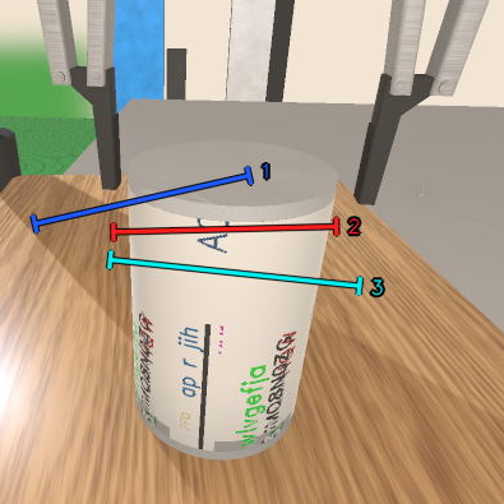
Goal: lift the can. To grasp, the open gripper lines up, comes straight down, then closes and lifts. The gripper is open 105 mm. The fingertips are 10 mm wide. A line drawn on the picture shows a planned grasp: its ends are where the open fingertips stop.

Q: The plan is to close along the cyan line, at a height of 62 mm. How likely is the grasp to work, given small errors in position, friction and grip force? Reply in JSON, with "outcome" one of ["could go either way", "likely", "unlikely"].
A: {"outcome": "likely"}
